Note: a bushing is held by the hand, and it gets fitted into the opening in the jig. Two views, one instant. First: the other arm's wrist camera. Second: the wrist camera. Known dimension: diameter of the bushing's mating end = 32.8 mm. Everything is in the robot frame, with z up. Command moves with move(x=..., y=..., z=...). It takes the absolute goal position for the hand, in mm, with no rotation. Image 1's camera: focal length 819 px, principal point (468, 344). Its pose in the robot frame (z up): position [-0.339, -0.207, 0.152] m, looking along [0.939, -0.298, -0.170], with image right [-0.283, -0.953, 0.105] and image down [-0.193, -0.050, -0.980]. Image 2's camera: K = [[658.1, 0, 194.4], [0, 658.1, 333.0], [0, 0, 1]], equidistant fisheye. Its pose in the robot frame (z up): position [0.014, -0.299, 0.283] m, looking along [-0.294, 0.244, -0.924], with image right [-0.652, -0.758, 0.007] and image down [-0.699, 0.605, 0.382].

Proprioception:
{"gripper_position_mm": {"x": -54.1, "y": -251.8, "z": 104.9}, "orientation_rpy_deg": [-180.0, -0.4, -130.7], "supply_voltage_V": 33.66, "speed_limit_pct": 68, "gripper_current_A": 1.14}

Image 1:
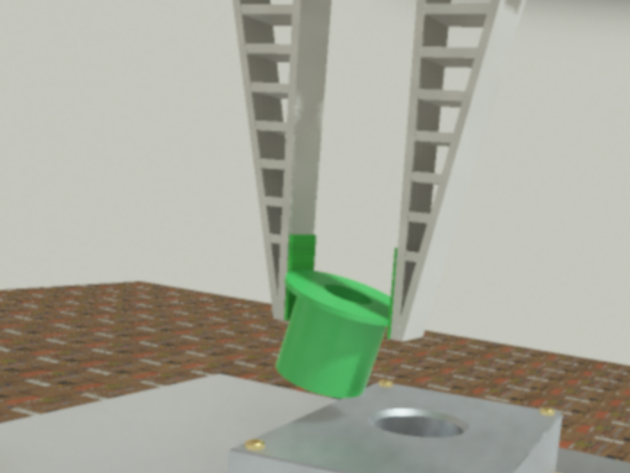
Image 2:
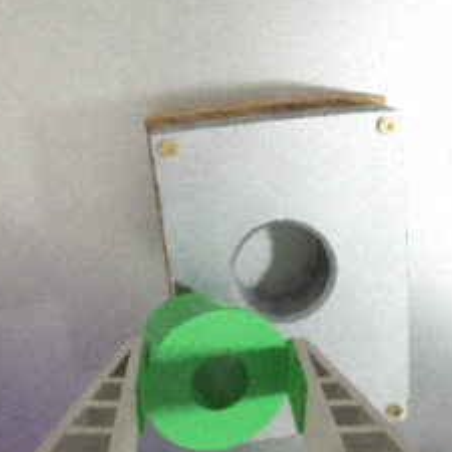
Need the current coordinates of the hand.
{"x": -54.1, "y": -251.8, "z": 104.9}
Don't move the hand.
move(x=-54.1, y=-251.8, z=104.9)
